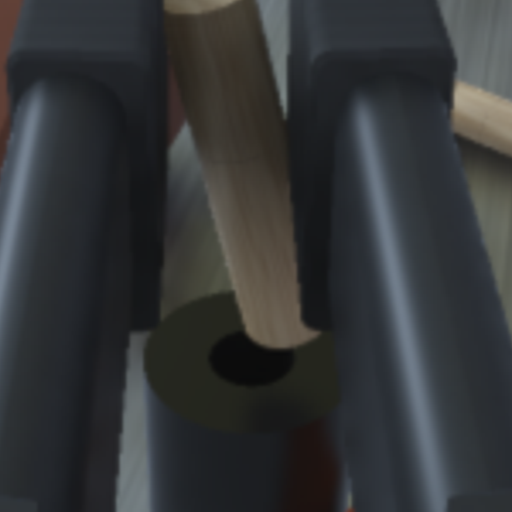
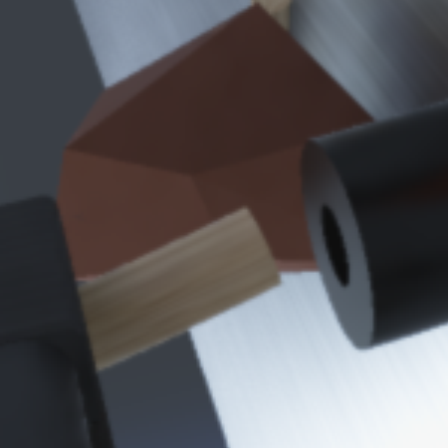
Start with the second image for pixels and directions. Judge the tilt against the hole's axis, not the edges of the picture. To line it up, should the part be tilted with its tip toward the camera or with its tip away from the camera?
Tilt it 4.6° with its tip away from the camera.
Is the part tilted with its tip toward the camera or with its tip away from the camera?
It's tilted 4.6° with its tip toward the camera.
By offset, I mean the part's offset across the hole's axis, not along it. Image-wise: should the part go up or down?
Down
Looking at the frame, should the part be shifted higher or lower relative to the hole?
Lower
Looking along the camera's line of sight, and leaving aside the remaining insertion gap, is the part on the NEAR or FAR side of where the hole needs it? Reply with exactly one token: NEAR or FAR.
NEAR
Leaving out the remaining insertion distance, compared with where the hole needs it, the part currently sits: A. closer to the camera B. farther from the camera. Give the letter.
A
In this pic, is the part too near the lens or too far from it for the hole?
Too near
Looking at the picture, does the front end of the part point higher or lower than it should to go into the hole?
higher
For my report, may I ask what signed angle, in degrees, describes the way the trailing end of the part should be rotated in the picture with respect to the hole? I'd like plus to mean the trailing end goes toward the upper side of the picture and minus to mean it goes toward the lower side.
+10.9°
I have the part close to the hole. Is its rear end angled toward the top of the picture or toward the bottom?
Bottom
